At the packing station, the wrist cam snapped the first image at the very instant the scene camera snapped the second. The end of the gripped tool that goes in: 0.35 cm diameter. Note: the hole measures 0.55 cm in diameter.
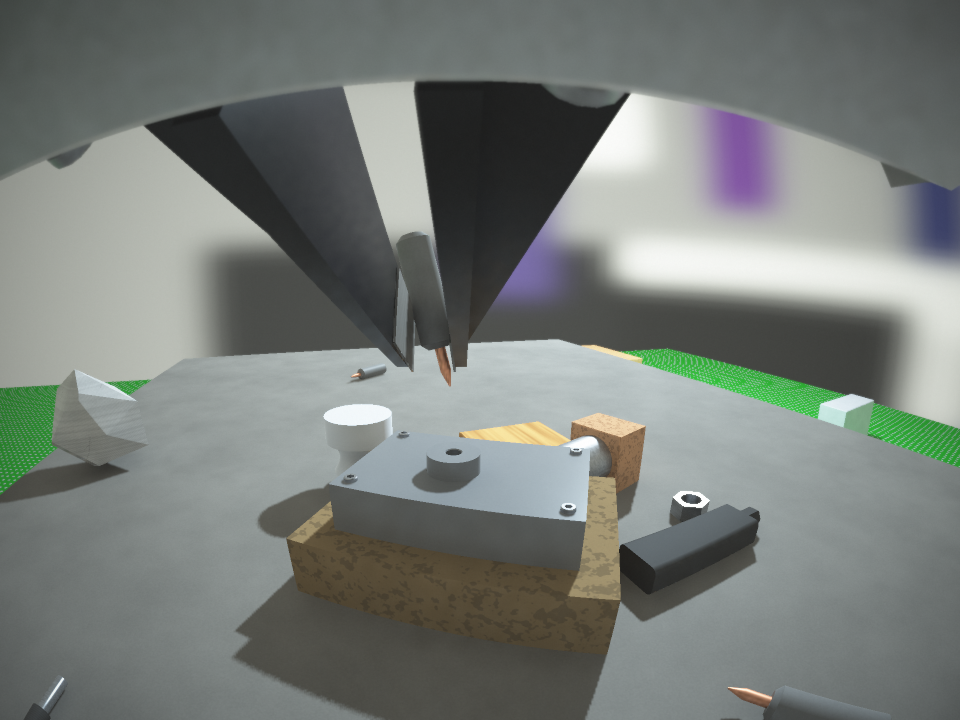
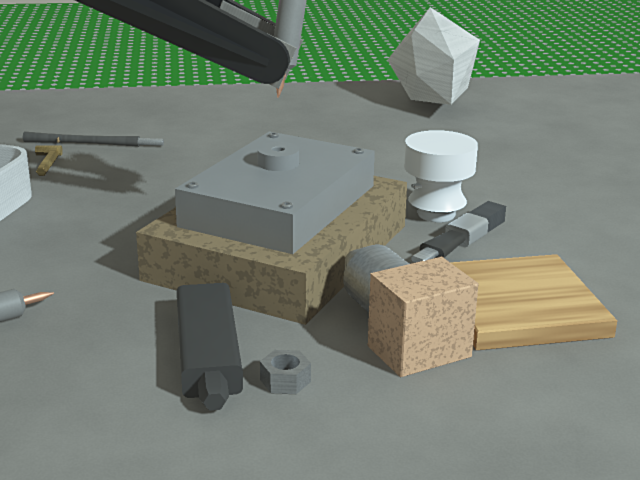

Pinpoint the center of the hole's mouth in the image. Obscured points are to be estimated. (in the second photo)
[278, 148]

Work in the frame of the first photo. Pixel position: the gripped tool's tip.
[450, 386]

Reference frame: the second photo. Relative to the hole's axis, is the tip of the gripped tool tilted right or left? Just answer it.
left

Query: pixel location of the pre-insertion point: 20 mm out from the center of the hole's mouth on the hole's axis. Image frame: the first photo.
[453, 395]

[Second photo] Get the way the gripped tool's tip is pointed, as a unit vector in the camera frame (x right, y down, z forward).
[-0.16, 0.96, 0.21]

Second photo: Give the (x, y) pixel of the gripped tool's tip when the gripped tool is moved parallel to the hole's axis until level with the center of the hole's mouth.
[278, 148]

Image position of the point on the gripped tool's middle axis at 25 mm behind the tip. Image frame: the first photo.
[430, 312]

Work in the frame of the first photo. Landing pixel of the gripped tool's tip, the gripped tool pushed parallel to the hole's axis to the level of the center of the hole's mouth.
[450, 452]

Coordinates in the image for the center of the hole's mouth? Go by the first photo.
[453, 451]

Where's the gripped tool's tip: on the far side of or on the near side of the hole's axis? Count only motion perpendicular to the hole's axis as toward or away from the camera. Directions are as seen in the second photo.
far side

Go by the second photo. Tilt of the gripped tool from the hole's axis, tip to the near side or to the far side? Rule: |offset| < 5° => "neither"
near side

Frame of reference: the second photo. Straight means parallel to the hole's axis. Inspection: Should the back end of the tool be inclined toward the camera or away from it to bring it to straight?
The back end should be inclined 13° toward the camera.

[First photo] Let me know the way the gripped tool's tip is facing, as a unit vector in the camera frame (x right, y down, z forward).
[0.25, 0.97, 0.08]

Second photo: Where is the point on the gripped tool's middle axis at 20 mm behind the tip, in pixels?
[284, 51]

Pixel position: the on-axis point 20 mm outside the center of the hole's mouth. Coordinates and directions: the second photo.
[278, 105]

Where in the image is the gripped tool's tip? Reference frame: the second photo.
[277, 97]

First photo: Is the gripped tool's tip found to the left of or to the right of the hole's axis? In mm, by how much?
1.0 mm left

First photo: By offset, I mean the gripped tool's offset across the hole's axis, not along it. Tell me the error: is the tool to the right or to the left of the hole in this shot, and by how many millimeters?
To the left, 1.0 millimeters
